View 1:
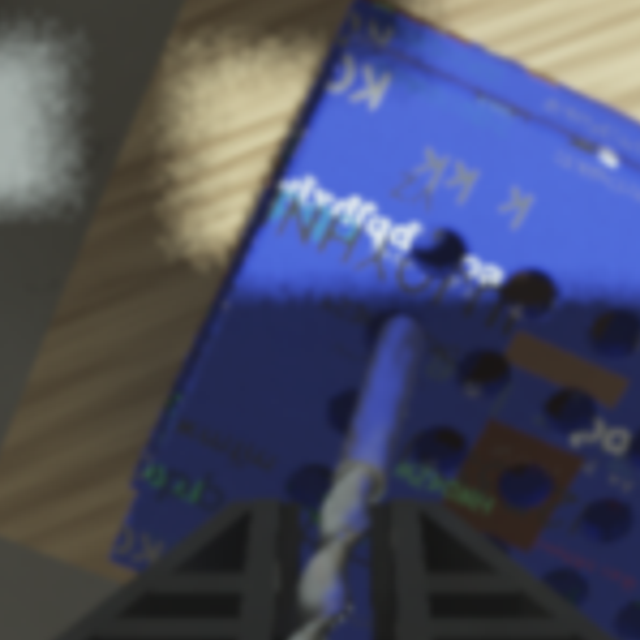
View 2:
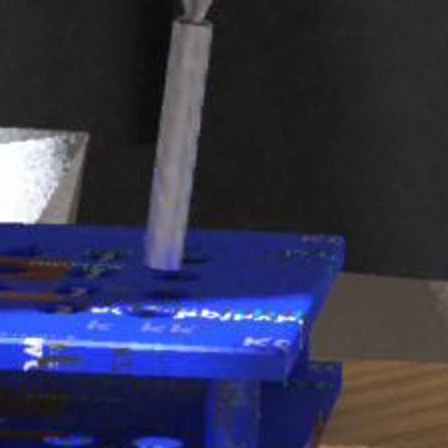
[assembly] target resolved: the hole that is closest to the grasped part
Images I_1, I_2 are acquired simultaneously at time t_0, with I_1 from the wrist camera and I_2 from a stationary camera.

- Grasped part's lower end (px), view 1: [403, 334]
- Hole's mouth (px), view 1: [395, 337]
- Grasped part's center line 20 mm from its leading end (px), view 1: [368, 453]
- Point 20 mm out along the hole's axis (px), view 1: [391, 454]
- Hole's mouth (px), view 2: [163, 293]
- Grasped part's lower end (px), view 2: [161, 270]
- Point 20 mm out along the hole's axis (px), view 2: [166, 90]
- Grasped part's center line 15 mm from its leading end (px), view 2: [181, 117]
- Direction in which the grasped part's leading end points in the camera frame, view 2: [-0.13, 0.99, 0.07]
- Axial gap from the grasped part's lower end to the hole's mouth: 2.6 mm
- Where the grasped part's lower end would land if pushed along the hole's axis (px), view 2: [160, 297]
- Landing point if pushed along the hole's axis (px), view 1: [403, 321]
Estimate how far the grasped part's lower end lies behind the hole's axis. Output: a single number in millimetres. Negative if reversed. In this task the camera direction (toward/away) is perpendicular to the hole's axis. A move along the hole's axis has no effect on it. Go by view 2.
-1.7
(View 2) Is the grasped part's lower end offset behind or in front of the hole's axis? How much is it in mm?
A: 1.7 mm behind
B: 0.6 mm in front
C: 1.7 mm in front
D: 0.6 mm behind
C
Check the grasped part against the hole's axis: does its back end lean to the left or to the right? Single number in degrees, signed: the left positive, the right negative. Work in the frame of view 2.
-6.6
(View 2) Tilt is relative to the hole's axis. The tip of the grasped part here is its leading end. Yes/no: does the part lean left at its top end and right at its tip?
no
